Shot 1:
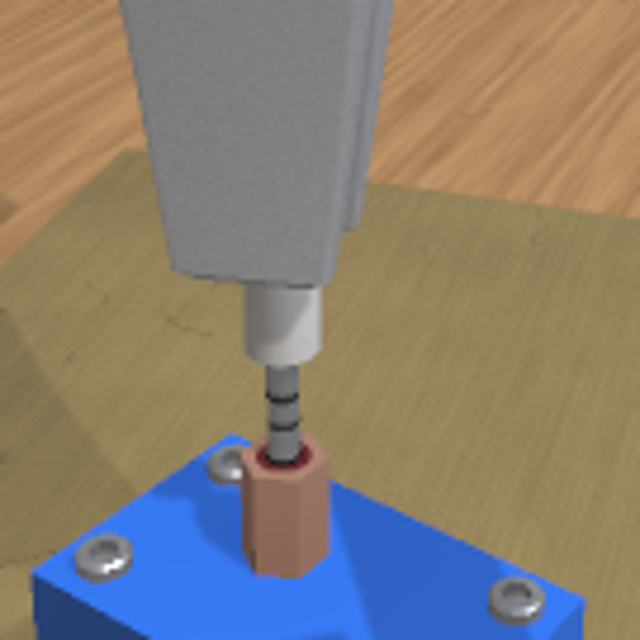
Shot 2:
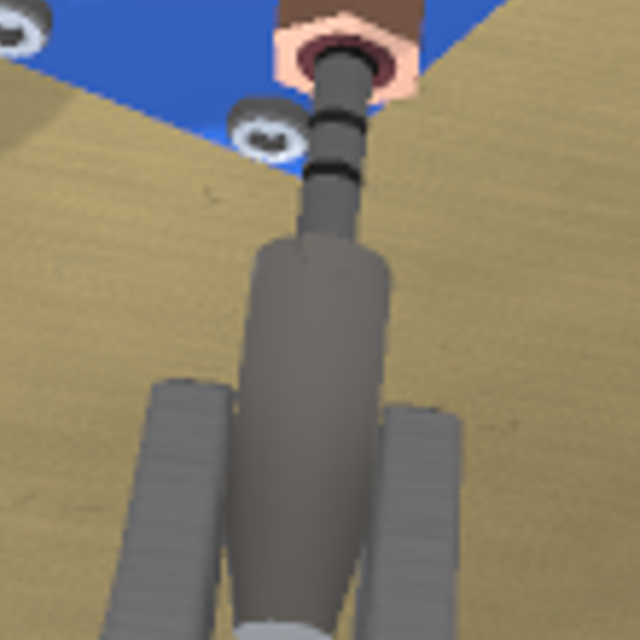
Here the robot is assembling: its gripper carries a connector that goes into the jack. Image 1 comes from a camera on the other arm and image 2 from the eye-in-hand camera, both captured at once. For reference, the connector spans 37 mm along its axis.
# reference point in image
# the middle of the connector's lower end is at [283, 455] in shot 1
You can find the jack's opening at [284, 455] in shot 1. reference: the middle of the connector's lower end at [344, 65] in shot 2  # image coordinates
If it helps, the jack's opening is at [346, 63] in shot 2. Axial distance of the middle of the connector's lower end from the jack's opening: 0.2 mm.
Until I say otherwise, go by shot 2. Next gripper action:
It's lined up and straight, so guide it straight in.
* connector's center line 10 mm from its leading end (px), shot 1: [283, 377]
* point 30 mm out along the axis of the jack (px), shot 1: [281, 213]
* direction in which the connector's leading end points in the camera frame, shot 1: [-0.06, 0.93, 0.36]
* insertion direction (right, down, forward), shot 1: [-0.06, 0.93, 0.36]
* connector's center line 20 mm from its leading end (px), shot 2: [312, 363]
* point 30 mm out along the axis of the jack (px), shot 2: [296, 524]
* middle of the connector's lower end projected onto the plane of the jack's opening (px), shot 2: [345, 63]
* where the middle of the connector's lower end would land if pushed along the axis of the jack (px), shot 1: [283, 456]
